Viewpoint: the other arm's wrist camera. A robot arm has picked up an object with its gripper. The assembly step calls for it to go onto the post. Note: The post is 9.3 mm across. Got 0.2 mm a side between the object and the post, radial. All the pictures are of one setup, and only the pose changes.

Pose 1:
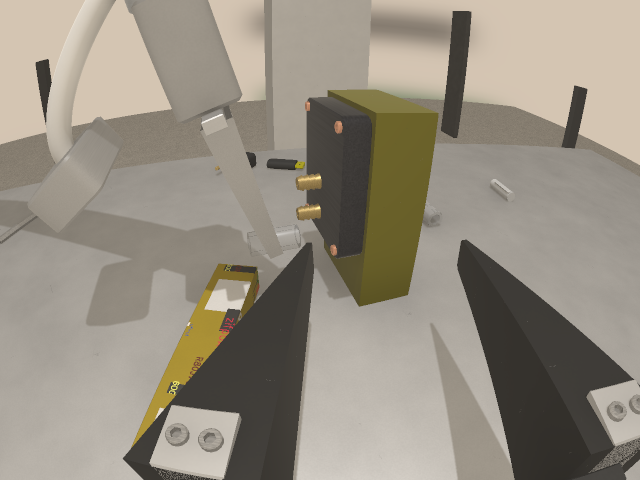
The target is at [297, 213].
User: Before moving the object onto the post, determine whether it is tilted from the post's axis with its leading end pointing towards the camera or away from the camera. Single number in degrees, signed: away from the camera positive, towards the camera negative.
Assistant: +2

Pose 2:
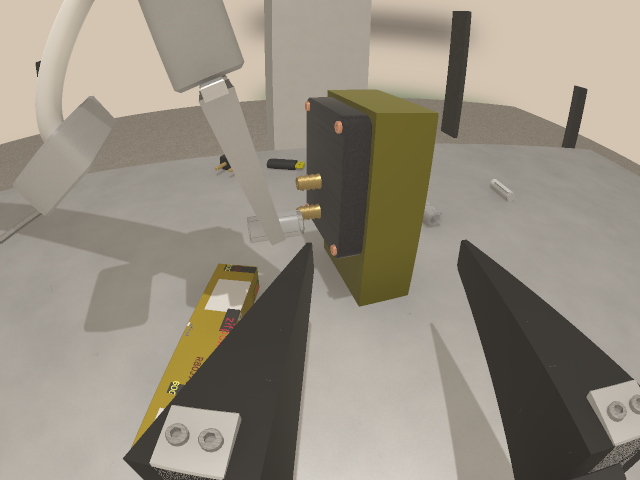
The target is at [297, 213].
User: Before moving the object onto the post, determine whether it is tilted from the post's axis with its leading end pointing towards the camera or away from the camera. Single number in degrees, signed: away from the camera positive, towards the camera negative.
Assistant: 0

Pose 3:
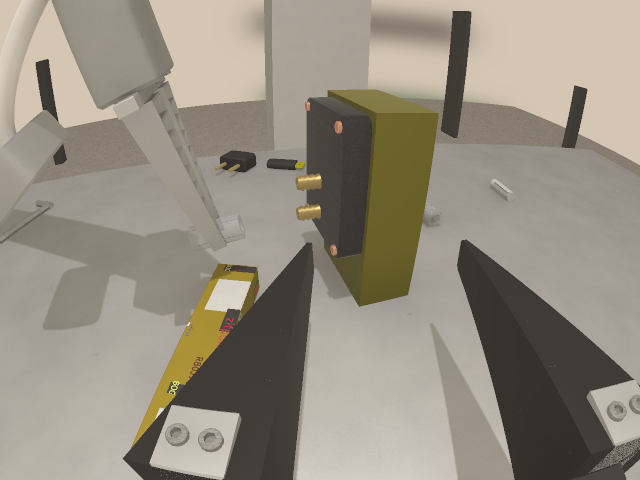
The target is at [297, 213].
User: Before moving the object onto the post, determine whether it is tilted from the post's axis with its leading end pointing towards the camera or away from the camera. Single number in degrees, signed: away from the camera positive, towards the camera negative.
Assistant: -14

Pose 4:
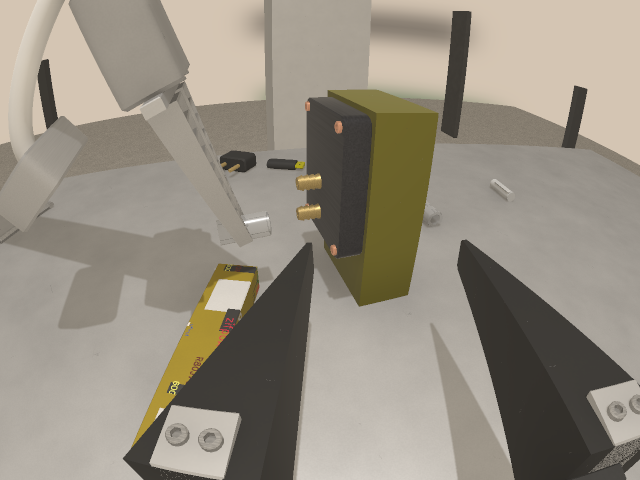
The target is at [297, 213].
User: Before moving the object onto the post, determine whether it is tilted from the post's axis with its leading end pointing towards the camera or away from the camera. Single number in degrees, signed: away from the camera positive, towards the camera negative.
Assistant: +1
